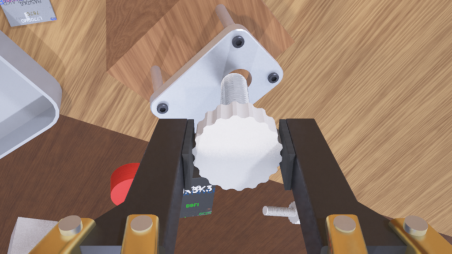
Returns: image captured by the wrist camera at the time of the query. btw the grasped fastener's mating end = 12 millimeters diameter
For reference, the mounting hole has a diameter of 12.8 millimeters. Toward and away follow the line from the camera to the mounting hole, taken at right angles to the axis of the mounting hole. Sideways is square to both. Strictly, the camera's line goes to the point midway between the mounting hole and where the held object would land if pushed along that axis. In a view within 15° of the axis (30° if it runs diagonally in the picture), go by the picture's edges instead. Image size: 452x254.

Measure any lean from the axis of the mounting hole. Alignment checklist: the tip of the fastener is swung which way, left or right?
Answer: right

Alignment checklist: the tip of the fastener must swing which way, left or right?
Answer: left

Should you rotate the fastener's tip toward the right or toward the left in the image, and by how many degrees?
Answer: Toward the left, 8°

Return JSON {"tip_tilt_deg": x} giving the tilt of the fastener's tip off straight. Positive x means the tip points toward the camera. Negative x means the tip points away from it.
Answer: {"tip_tilt_deg": -16}

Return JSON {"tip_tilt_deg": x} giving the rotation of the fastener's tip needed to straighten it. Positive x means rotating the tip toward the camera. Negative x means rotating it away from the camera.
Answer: {"tip_tilt_deg": 16}

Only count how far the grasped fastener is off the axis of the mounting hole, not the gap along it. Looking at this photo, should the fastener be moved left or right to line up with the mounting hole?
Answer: It should be moved right.

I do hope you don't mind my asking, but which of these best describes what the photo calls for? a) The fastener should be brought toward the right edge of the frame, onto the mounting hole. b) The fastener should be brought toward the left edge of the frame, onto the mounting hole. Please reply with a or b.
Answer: a
